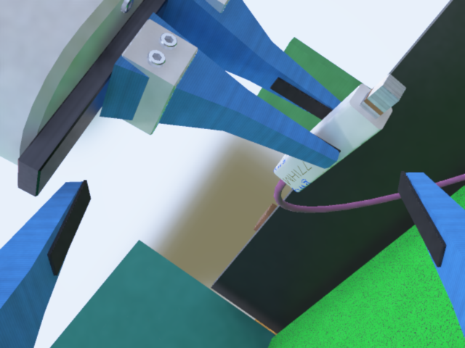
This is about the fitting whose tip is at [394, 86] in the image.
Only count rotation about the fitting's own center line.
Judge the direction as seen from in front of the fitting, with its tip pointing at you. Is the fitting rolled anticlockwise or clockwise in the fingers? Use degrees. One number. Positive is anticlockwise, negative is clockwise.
-11.7

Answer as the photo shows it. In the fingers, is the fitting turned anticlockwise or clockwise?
clockwise
